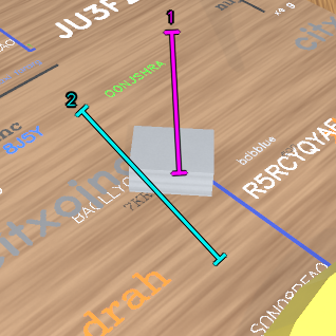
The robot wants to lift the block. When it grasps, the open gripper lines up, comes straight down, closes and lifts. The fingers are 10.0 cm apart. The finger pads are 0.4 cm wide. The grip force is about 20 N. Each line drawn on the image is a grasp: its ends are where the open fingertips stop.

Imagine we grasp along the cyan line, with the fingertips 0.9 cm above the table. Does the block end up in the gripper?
No.
